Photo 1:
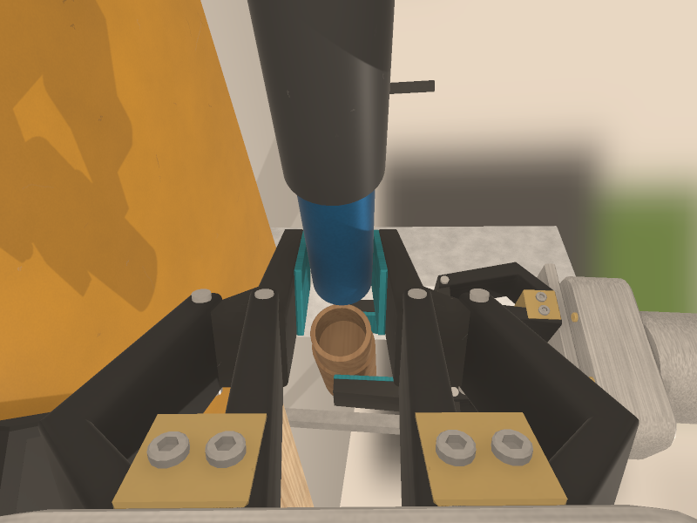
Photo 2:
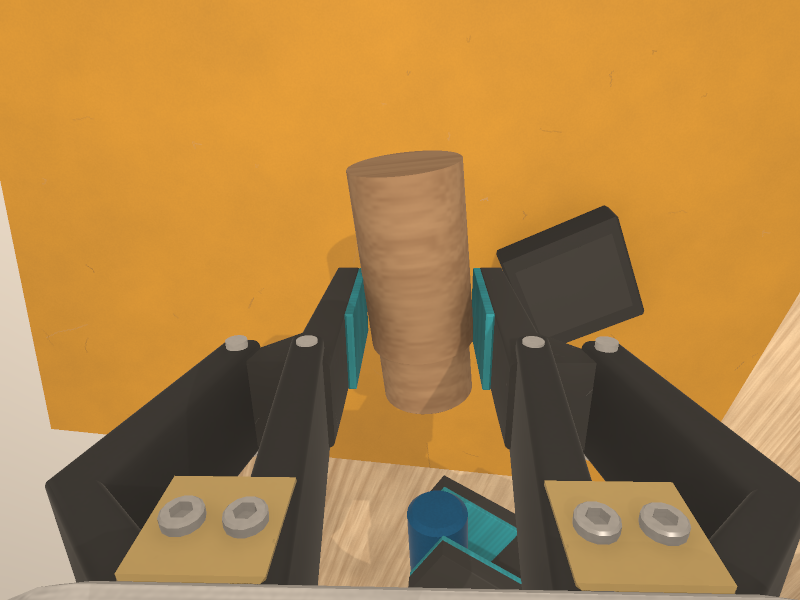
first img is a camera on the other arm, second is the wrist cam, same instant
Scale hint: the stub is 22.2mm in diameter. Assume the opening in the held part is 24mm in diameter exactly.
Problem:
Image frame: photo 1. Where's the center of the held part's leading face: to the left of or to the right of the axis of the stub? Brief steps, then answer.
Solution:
Leading end at [340, 331], stub at [342, 281]
Gap along the axis ≈ 49.9 mm
Pushed straight on, it lands at [335, 277]
Its miss has a component of 7.0 px to the left
Scale that way ≈ 2.65 px/mm
Offset = 7.0 / 2.65 = 2.6 mm
Answer: Left
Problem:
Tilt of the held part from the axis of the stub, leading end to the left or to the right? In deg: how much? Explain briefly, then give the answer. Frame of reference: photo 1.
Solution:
Leading end at [340, 331]
50 mm back along its center line: [347, 363]
If it were straight, that would be at [344, 368]
The difference has a component of 3.6 px to the right
At about 1.79 px/mm, that's 3.6 / 1.79 = 2.0 mm
Its rear end leans asin(2.0 / 50) = 2° that way, so its leading end points to the left
Answer: Left, 2°
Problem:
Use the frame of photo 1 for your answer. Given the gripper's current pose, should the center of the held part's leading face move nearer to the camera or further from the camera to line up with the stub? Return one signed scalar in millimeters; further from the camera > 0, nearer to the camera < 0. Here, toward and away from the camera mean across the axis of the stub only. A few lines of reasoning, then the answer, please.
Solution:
Photo 1: leading end at [340, 331], stub at [342, 281]
Photo 2: leading end at [428, 387], stub at [437, 508]
Let g be the gap along the axis, d the offset away from photo 1's camera, and s the offset to the right in photo 1
s ≈ -2.6 mm
In photo 1 it looks 23.3 mm out along the axis: 0.5 g - 0.87 d - 0.01 s = 23.3
In photo 2 it looks 37.4 mm out along the axis: 0.71 g + 0.09 d - 0.7 s = 37.4
Solving: g = 49.9 mm, d = 1.9 mm
Answer: -1.9
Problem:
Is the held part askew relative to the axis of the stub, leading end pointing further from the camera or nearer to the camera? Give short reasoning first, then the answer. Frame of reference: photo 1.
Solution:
Leading end at [340, 331]
50 mm back along its center line: [347, 363]
If it were straight, that would be at [344, 368]
The difference has a component of 4.6 px further from the camera
At about 1.72 px/mm, that's 4.6 / 1.72 = 2.7 mm
Its rear end leans asin(2.7 / 50) = 3° that way, so its leading end points nearer to the camera
Answer: Nearer
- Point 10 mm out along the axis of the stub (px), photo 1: [343, 294]
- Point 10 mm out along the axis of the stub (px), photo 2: [436, 487]
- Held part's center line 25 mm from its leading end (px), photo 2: [421, 321]
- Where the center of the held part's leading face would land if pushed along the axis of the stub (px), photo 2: [432, 502]
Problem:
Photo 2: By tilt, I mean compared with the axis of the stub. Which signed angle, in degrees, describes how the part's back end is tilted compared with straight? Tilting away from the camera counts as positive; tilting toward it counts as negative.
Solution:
-2°
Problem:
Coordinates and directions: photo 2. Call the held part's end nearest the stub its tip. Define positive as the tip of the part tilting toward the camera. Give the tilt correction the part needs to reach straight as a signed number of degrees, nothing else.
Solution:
2
